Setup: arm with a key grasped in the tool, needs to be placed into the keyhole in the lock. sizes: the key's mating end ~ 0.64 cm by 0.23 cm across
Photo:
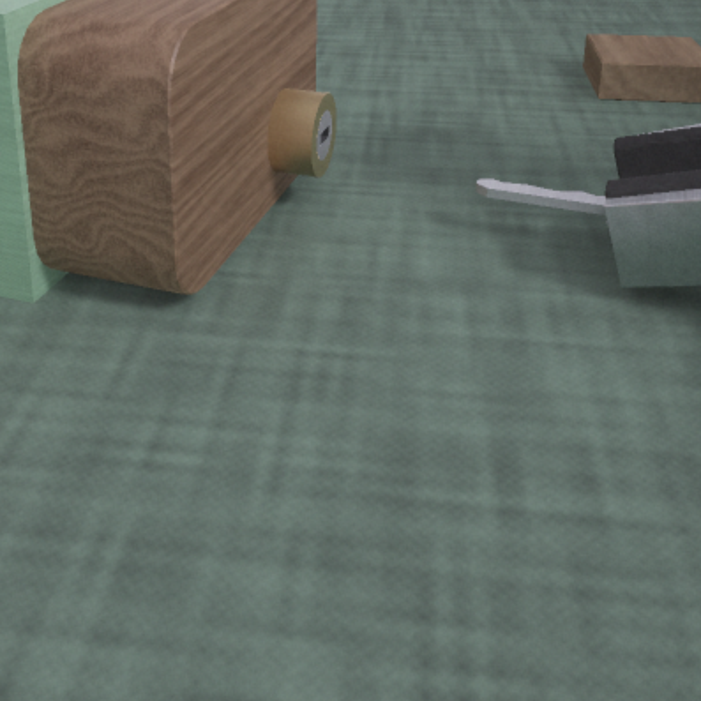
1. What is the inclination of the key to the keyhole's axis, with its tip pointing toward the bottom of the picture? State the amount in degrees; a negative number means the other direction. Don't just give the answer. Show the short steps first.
Tip at (476, 185)
20 mm back along its center line: (564, 198)
If it were straight, that would be at (564, 197)
The difference has a component of 1.1 px toward the bottom of the picture
At about 4.36 px/mm, that's 1.1 / 4.36 = 0.3 mm
Its tail end leans asin(0.3 / 20) = 1° that way, so its tip points toward the top of the picture
Answer: -1
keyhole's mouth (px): (324, 135)
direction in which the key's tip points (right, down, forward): [-0.93, -0.12, 0.36]
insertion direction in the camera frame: [-0.94, -0.11, 0.34]
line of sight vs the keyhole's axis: 74°
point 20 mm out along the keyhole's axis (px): (404, 145)
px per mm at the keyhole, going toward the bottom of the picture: 4.1
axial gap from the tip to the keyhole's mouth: 37.6 mm
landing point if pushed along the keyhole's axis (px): (324, 165)
